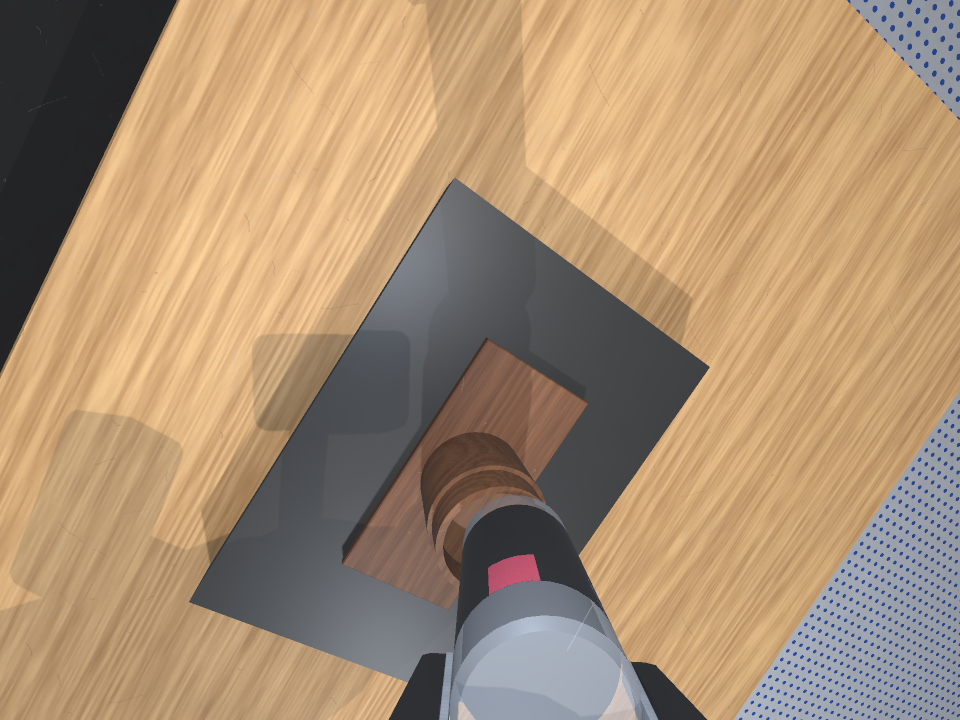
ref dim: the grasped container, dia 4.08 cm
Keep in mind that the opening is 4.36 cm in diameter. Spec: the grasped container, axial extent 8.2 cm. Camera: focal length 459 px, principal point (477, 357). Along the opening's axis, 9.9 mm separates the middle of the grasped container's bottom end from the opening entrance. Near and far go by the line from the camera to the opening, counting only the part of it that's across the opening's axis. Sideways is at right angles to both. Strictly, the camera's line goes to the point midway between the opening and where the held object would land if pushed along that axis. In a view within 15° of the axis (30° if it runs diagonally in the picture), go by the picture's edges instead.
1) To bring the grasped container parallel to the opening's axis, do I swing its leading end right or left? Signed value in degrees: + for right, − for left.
-6
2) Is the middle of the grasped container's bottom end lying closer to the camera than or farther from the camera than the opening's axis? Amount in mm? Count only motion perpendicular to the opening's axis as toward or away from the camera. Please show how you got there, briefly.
Leading end at (515, 545), opening at (496, 542)
Gap along the axis ≈ 9.9 mm
Pushed straight in, it lands at (508, 531)
Its miss has a component of 5.0 px closer to the camera
Scale that way ≈ 2.12 px/mm
Offset = 5.0 / 2.12 = 2.4 mm
Final answer: closer, 2.4 mm
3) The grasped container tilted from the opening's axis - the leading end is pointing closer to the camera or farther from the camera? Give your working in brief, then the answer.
If it were straight, the grasped container would be seen about 38° from end-on
It's seen about 24° from end-on
Its back end leans 38 - 24 = 14° closer to the camera, so its leading end points farther from the camera
Final answer: farther
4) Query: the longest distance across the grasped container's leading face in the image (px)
95 px
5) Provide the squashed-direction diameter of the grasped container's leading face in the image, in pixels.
93 px
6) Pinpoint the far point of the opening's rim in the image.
(513, 583)
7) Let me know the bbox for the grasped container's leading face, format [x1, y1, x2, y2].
[468, 499, 562, 592]
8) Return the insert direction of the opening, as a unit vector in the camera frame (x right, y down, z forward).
[-0.19, -0.21, 0.96]
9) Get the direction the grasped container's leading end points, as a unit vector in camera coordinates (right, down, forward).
[0.00, -0.02, 1.00]
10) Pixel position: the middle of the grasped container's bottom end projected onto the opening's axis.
(502, 557)
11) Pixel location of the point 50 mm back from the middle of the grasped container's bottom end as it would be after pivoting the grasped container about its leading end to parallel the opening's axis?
(563, 652)
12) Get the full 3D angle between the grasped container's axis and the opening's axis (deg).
16°
